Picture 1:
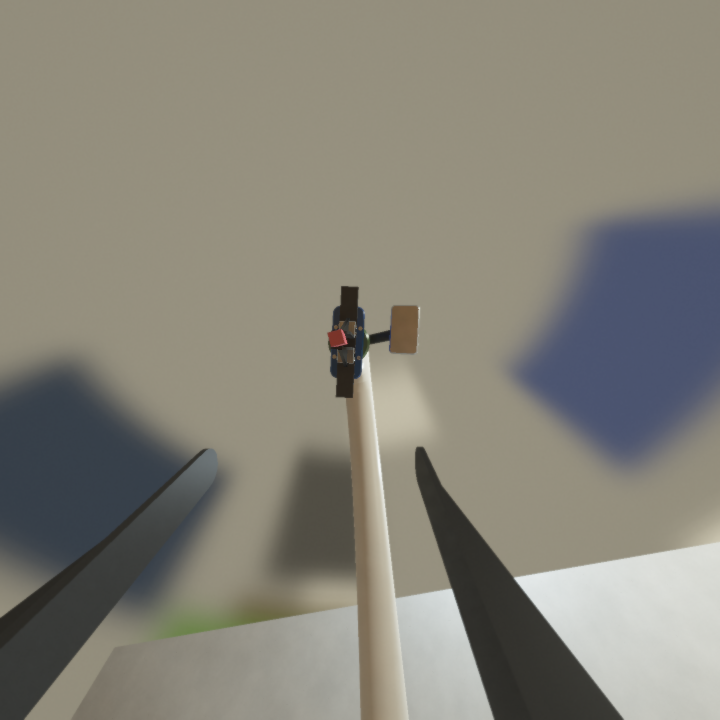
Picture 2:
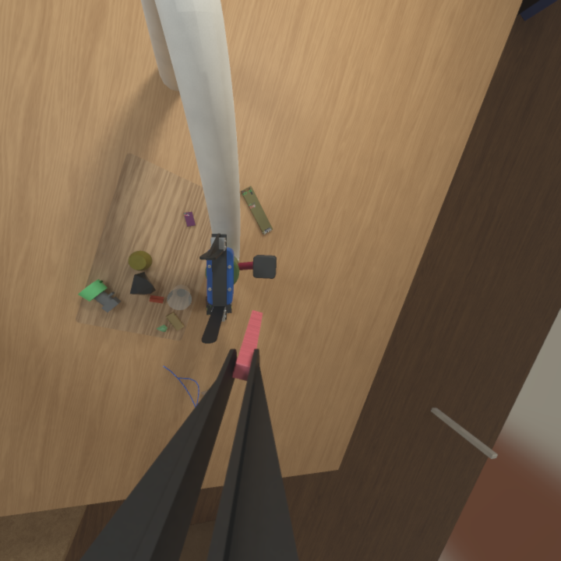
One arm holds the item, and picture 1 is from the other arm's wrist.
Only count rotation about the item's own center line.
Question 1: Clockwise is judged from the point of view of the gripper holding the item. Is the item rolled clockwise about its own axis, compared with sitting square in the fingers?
yes
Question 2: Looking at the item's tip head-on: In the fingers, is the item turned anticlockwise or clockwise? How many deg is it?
18° anticlockwise
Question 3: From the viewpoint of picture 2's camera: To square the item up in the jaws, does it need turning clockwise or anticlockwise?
anticlockwise
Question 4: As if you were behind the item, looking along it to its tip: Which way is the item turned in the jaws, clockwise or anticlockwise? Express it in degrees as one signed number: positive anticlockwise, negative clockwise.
-18
